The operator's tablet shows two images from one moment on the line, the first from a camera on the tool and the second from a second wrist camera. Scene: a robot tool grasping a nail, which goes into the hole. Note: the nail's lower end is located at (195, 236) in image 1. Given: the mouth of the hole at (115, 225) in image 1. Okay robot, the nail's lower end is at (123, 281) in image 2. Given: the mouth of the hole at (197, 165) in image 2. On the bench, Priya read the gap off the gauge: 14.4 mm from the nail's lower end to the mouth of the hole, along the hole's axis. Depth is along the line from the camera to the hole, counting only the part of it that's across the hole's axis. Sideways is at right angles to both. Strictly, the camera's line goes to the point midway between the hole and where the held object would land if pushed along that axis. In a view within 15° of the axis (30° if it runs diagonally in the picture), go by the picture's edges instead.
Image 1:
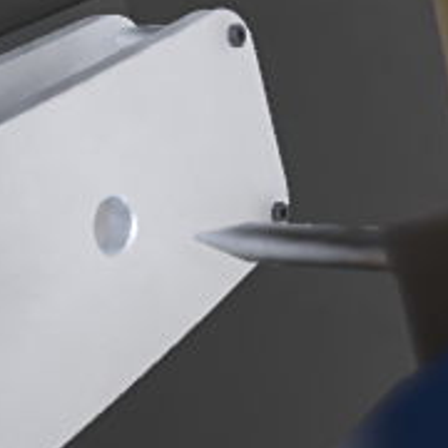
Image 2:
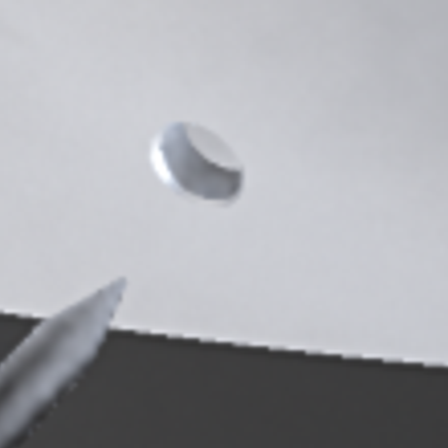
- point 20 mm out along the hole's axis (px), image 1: (237, 238)
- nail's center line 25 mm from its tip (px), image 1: (376, 249)
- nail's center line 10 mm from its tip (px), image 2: (50, 362)
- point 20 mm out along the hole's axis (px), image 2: (71, 320)
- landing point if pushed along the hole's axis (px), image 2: (211, 170)
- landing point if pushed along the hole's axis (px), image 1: (109, 226)
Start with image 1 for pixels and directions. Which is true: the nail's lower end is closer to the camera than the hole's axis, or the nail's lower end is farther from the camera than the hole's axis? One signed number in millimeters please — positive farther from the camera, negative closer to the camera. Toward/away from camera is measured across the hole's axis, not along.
-1.3
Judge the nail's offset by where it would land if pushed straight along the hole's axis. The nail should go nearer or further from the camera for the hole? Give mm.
Further, 1.3 mm.
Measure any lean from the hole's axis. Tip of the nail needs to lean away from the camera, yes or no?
Yes
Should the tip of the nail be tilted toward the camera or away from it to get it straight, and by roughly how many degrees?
Away from the camera, 1.7°
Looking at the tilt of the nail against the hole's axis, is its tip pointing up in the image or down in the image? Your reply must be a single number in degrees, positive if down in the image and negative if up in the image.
-0.4
